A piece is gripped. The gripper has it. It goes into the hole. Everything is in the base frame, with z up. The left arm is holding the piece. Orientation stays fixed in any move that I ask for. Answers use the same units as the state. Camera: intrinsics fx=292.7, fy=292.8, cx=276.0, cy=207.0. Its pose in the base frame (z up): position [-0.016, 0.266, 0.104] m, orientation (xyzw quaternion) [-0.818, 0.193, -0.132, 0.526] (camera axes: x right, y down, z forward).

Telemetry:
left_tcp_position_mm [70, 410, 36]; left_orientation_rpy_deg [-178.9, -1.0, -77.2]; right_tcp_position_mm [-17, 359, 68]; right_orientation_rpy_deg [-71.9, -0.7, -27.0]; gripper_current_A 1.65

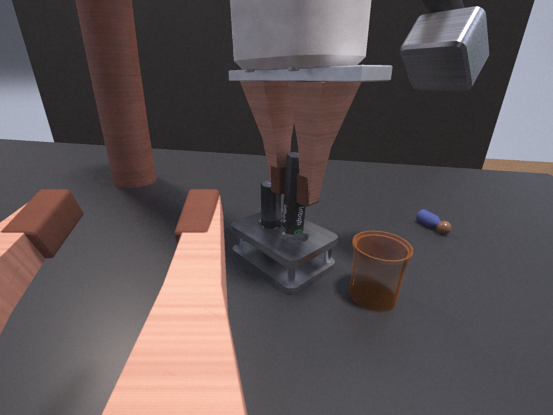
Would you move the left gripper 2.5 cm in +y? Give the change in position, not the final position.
[0, 25, 0]
